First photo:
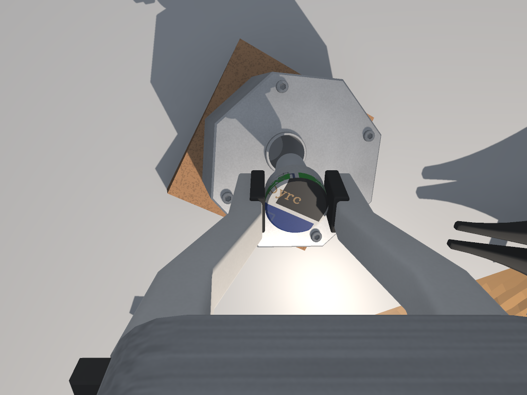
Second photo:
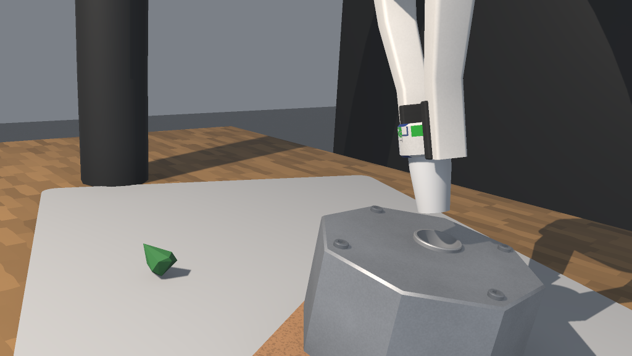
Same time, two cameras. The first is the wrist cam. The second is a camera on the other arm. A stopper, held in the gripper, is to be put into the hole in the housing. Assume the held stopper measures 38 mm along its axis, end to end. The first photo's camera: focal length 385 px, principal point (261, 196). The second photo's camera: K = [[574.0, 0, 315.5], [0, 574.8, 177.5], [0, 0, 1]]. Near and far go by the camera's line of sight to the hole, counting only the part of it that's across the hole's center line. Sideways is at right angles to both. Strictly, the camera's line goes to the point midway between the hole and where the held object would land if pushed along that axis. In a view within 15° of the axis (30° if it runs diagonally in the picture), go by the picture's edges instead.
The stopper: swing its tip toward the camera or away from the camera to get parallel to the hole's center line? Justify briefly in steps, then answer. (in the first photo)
Tip at (290, 166)
30 mm back along its center line: (295, 197)
If it were straight, that would be at (314, 179)
The difference has a component of 6.6 px toward the camera
At about 2.32 px/mm, that's 6.6 / 2.32 = 2.8 mm
Its rear end leans asin(2.8 / 30) = 5° that way, so its tip points away from the camera
Final answer: toward
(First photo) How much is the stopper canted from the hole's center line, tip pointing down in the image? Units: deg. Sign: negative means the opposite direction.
-19
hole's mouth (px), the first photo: (286, 153)
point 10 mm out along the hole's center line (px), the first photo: (293, 156)
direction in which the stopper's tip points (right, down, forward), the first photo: [0.00, -0.48, 0.88]
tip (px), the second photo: (433, 210)
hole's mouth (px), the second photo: (438, 238)
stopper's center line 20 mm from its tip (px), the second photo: (430, 163)
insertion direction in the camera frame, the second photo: [-0.19, 0.94, 0.28]
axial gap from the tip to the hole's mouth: 11.5 mm
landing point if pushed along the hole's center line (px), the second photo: (427, 235)
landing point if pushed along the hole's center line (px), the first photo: (282, 162)
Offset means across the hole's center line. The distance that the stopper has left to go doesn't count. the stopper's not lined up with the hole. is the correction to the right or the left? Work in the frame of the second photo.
to the right
